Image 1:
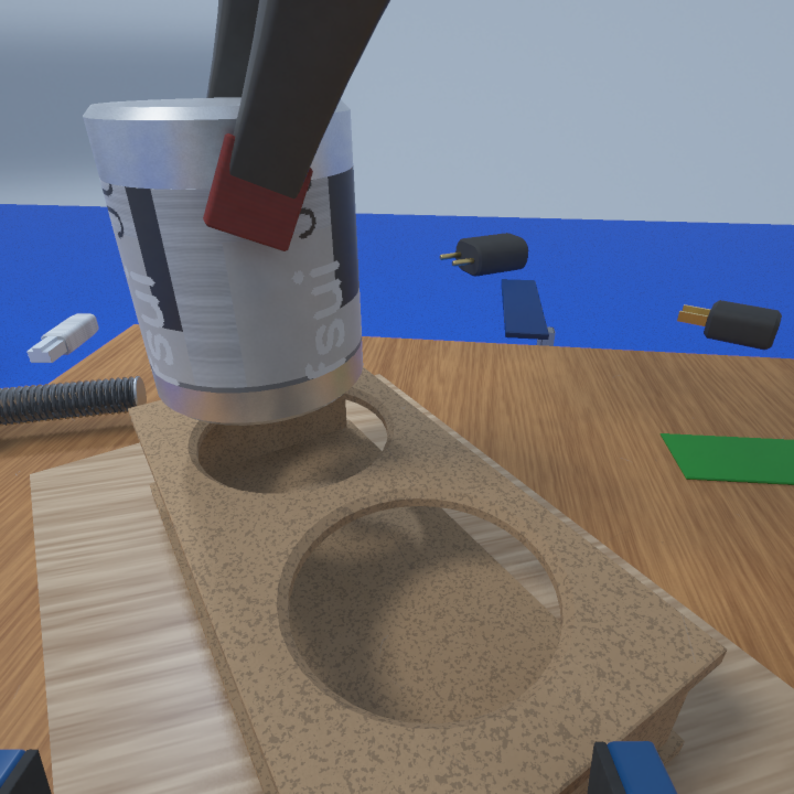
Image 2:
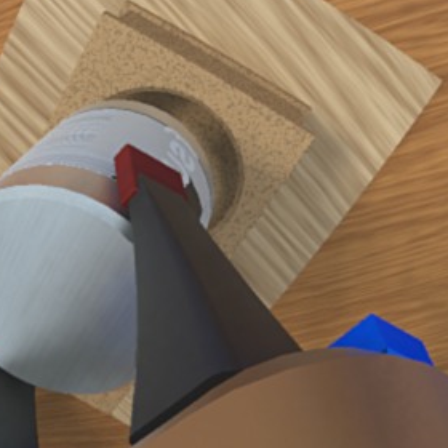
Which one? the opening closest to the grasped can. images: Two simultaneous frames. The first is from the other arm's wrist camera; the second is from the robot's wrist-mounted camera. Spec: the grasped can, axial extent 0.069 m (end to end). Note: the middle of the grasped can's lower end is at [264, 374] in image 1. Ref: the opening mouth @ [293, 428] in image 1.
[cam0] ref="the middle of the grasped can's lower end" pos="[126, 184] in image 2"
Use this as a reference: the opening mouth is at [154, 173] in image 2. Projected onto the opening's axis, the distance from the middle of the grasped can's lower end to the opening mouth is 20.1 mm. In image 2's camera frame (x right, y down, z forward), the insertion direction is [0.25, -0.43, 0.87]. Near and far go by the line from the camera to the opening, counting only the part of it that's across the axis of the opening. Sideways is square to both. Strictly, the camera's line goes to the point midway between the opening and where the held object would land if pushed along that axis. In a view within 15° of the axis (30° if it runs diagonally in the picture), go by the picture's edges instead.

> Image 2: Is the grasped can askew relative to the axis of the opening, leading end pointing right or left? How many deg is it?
Right, 1°

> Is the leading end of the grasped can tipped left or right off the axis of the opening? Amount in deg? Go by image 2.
Right, 1°

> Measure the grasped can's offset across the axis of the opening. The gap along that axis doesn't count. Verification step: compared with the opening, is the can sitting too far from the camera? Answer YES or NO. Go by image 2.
NO

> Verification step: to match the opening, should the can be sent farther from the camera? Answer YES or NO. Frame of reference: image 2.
YES

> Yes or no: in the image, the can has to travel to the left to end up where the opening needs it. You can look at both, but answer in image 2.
No

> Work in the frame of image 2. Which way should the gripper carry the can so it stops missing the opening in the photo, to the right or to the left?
It should carry it to the right.

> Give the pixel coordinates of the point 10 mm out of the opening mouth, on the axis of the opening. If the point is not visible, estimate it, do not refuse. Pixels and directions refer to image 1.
[290, 400]

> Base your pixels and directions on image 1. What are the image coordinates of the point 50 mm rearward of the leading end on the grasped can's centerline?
[235, 190]

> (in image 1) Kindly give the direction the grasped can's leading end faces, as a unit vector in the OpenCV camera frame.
[0.01, 0.86, 0.51]

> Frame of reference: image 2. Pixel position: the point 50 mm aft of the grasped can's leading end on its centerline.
[76, 263]

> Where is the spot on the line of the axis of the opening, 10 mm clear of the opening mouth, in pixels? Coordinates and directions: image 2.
[148, 185]

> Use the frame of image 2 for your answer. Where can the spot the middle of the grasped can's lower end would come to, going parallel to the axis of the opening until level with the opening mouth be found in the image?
[139, 161]

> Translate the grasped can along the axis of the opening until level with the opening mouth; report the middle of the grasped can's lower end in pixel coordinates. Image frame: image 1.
[272, 433]

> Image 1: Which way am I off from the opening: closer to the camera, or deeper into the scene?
Closer to the camera.

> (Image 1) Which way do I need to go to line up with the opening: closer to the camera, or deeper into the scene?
Deeper into the scene.
